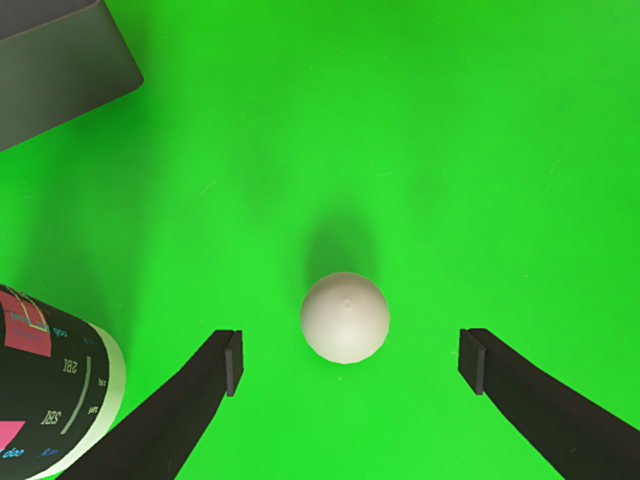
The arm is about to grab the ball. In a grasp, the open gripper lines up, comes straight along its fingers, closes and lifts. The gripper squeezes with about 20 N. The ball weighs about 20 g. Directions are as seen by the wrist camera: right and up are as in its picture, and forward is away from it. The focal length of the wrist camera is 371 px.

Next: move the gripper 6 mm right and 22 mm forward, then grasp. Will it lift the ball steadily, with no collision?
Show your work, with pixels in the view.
Open fingertips: (269, 333) and (452, 332)
Their height above the table: 34 mm
Way in: clear.
The fingers overlap it by 2 mm from their tips.
They meet a corner or a slope.
That's too steep for friction to hold.
Answer: No.

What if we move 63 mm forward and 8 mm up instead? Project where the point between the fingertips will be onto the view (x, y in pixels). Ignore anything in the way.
(340, 297)

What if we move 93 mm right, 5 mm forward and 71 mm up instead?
(610, 144)

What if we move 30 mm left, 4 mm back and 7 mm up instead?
(260, 333)

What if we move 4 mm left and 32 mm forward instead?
(335, 327)

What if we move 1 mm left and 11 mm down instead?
(348, 381)
